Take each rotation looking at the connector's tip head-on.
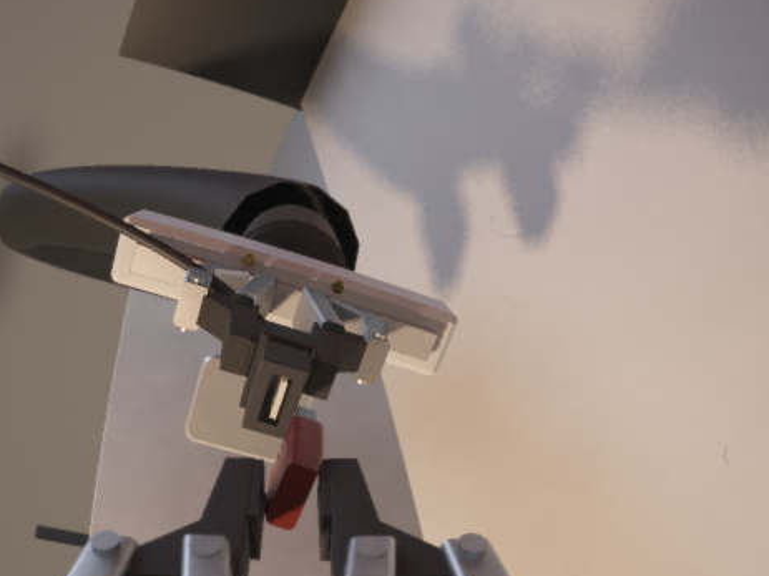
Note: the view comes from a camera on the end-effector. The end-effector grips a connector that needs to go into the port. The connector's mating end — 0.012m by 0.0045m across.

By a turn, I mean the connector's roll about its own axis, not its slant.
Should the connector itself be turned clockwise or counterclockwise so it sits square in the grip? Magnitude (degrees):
Clockwise, 20°
